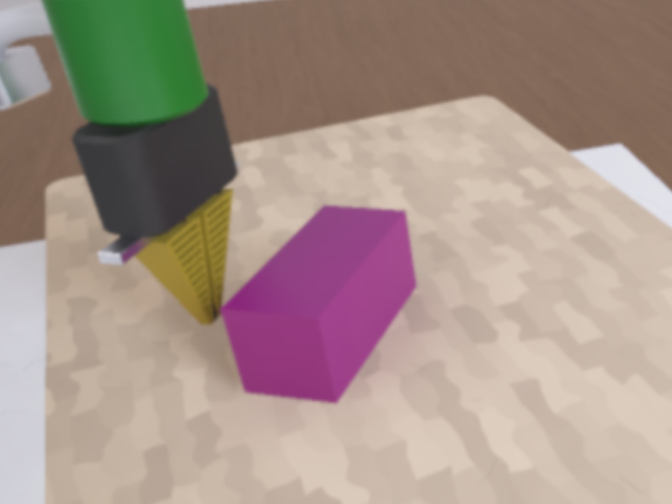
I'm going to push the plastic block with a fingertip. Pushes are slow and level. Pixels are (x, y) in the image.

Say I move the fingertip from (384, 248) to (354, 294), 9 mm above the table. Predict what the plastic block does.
It slides along with almost no turn.
